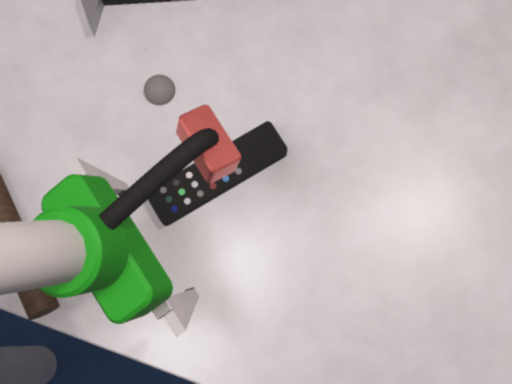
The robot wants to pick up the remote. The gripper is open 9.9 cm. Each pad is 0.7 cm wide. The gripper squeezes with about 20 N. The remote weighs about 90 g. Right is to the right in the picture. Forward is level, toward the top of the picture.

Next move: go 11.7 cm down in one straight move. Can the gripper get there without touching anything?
Yes.
